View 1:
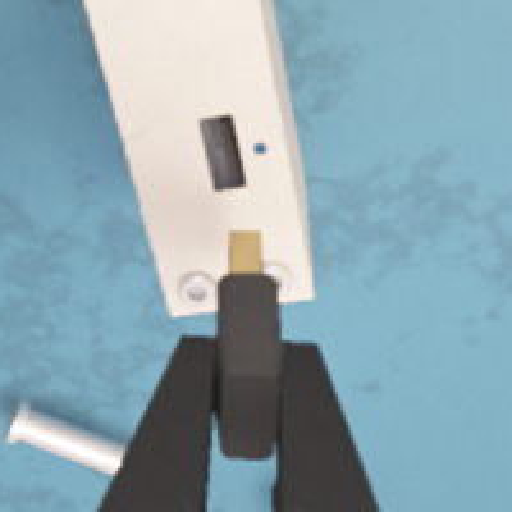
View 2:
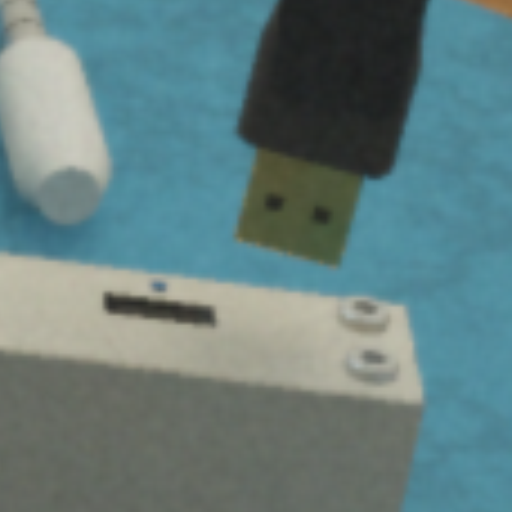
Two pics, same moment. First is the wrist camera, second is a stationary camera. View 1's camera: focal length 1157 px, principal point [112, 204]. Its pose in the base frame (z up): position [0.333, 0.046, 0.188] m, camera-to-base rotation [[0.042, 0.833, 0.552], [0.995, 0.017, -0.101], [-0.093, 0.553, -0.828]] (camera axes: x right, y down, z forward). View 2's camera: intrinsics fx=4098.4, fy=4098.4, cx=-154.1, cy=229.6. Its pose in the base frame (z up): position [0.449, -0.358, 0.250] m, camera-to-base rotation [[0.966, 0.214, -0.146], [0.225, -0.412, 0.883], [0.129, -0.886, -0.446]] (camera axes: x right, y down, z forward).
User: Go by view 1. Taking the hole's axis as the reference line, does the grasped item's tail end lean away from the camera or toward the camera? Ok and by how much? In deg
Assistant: Away, 3°

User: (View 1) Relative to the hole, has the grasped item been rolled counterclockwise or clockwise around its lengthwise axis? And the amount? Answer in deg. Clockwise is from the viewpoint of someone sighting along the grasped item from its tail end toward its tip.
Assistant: Clockwise, 12°

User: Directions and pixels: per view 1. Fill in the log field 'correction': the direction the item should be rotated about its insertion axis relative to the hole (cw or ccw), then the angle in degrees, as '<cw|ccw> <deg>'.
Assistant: ccw 12

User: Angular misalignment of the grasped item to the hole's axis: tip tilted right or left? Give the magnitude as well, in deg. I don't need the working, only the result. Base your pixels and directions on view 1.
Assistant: Left, 1°

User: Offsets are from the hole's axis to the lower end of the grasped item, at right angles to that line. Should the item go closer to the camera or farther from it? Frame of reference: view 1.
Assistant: Closer

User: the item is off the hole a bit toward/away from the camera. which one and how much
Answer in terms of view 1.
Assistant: away, 12.3 mm
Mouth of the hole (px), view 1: [223, 153]
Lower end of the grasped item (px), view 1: [243, 262]
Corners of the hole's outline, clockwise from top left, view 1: [197, 118], [232, 113], [248, 187], [213, 192]
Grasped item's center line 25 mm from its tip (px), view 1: [248, 390]
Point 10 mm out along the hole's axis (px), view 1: [222, 191]
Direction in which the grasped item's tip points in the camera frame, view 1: [0.07, -0.60, 0.80]
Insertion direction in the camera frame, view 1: [0.09, -0.55, 0.83]
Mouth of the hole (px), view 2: [160, 309]
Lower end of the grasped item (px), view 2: [288, 247]
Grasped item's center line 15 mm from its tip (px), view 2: [321, 125]
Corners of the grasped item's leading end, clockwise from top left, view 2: [238, 224], [344, 254], [339, 270], [232, 240]
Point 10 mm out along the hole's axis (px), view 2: [175, 229]
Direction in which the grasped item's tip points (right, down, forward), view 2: [-0.19, 0.88, 0.43]
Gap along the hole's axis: 9.3 mm
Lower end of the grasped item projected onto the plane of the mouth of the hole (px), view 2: [273, 321]
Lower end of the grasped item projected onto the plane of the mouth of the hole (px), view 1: [243, 225]
